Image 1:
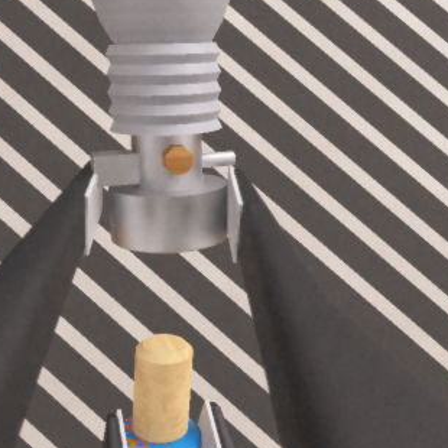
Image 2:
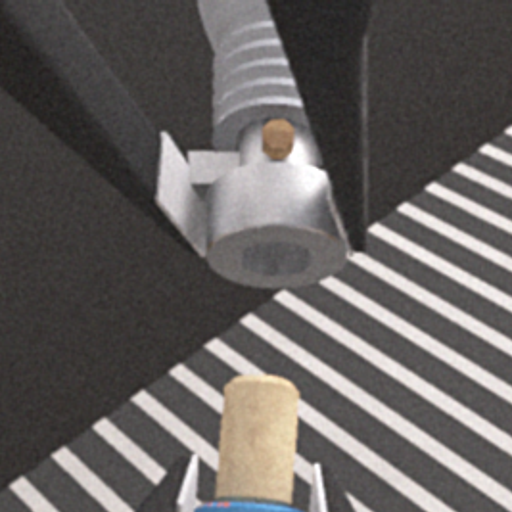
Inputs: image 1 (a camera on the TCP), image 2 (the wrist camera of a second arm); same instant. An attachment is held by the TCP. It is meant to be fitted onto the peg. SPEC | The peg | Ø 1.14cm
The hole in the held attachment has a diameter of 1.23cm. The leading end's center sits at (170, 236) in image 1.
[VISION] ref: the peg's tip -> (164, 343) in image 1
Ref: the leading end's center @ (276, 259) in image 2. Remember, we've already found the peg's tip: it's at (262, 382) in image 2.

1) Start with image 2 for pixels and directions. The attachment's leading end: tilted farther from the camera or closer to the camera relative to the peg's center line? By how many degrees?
Closer, 4°

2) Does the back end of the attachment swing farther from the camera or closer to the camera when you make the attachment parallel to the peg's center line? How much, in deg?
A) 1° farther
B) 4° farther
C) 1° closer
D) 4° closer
D

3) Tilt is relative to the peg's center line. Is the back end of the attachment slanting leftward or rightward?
It slants leftward.

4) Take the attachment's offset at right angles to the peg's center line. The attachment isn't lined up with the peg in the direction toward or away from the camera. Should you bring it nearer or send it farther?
Nearer

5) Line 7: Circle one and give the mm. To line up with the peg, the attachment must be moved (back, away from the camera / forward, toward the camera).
Forward, toward the camera, 3 mm
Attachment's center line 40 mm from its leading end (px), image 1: (162, 25)
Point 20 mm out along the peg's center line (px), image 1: (170, 248)
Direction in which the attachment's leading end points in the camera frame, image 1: [0.02, 0.98, 0.21]
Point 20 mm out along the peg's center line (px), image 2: (272, 259)
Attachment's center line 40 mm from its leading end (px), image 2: (275, 44)
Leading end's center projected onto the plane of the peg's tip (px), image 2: (266, 388)
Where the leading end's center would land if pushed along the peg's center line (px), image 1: (164, 336)

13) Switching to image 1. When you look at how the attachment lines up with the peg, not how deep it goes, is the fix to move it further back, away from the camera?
No

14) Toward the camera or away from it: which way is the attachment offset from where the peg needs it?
Away
